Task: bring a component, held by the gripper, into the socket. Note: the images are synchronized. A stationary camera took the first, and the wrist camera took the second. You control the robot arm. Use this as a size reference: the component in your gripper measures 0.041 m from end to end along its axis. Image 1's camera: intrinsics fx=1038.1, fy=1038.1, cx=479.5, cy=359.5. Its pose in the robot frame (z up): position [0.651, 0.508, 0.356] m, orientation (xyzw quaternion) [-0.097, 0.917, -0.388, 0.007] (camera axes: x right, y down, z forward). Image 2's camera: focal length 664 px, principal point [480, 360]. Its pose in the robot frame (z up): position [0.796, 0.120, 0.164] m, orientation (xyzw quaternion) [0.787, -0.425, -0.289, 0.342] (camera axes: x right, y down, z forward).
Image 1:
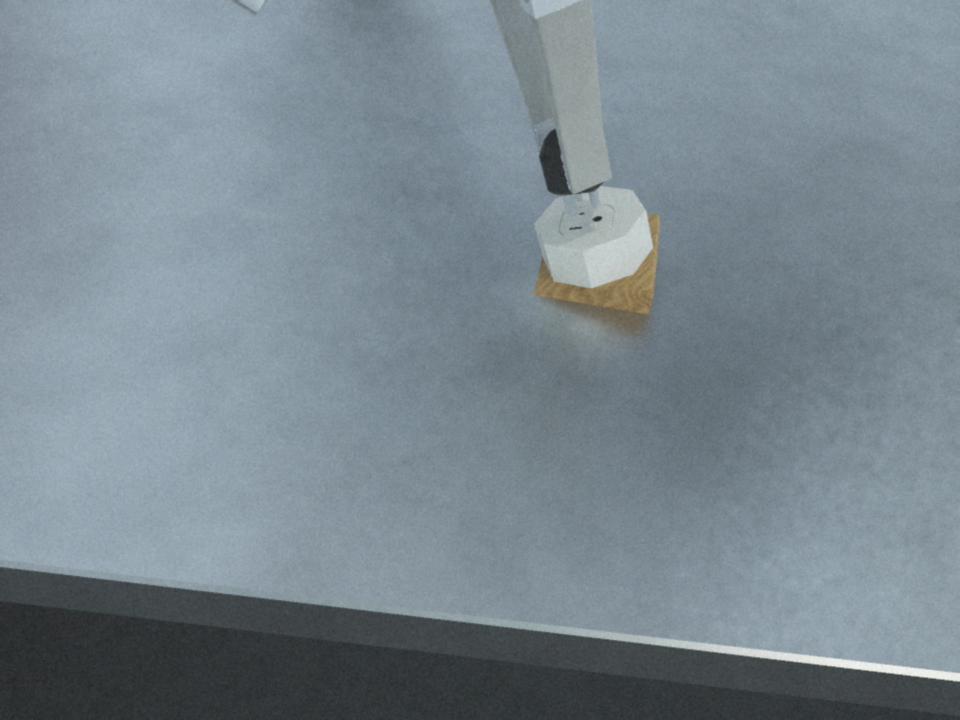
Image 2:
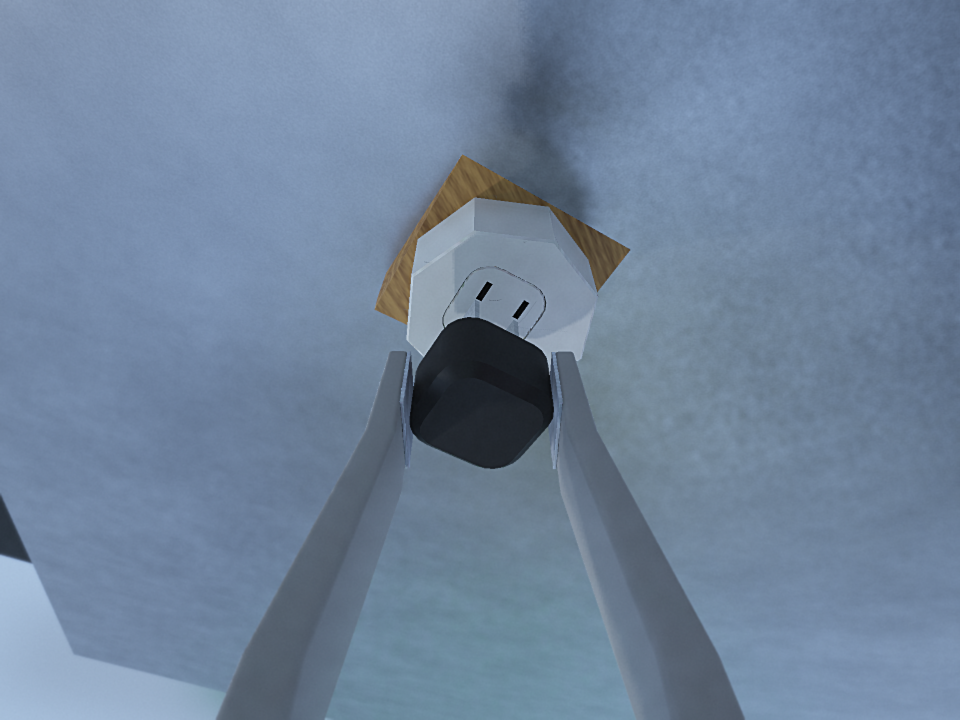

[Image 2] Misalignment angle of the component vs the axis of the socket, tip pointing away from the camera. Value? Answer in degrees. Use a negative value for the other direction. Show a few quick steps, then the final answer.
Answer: If it were straight, the component would be seen about 34° from end-on
It's seen about 34° from end-on
Its back end leans 34 - 34 = 0°
So: 0
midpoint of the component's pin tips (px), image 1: [585, 207]
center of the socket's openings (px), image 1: [586, 220]
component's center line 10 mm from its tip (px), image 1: [581, 191]
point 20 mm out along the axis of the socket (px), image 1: [578, 188]
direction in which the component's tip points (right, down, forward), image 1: [0.26, 0.73, 0.63]
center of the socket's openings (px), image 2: [493, 313]
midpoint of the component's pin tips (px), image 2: [481, 331]
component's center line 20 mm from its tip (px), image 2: [481, 373]
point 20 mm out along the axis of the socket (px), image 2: [494, 352]
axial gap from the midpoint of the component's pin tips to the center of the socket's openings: 10.1 mm
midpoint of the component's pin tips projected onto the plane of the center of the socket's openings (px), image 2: [481, 312]
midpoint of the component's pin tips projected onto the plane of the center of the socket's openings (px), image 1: [588, 223]
